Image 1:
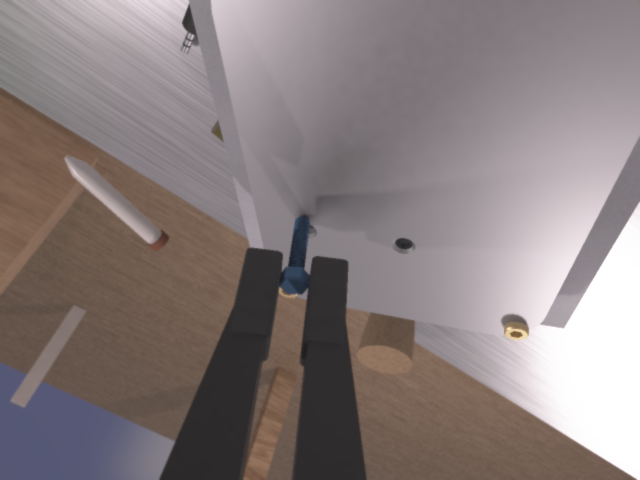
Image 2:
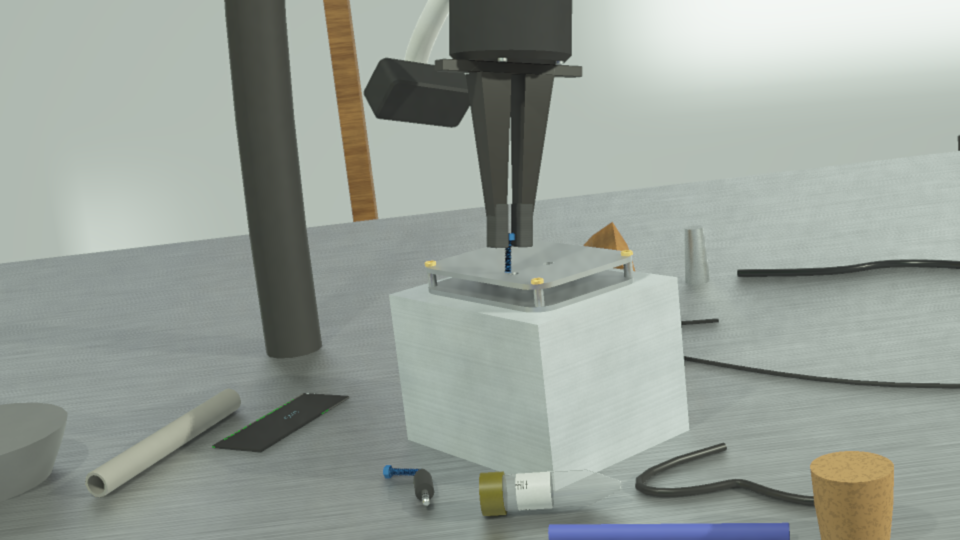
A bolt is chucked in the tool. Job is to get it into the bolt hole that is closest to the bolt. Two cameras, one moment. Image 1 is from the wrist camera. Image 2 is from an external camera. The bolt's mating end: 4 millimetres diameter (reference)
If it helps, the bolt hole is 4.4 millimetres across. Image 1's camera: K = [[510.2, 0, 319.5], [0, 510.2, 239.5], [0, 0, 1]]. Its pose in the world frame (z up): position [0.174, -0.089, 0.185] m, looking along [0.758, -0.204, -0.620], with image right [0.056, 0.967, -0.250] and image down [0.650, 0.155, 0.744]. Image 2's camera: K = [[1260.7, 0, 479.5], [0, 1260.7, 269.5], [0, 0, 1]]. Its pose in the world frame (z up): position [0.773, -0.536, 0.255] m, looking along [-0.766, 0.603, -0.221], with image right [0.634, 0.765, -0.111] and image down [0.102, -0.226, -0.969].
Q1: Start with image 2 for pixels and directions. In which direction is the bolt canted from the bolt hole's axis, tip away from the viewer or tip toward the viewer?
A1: toward

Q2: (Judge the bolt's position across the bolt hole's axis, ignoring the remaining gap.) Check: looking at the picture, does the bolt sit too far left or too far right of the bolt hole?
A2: Too far left

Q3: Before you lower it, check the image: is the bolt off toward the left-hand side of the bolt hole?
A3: Yes

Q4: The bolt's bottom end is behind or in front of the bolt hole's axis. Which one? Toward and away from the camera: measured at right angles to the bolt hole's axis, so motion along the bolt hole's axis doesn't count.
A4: behind

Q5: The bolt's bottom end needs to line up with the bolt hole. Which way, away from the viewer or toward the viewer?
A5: toward

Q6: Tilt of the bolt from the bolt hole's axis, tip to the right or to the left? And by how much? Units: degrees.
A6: 6 degrees left
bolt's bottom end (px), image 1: (302, 221)
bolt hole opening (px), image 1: (305, 230)
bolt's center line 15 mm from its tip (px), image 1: (296, 267)
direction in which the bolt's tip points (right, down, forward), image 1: [0.07, -0.73, 0.68]
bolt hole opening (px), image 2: (513, 273)
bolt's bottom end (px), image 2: (508, 272)
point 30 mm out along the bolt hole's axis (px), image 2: (507, 218)
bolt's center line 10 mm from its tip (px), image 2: (508, 253)
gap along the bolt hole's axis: 0 mm
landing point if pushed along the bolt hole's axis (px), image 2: (508, 273)
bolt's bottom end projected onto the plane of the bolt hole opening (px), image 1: (303, 220)
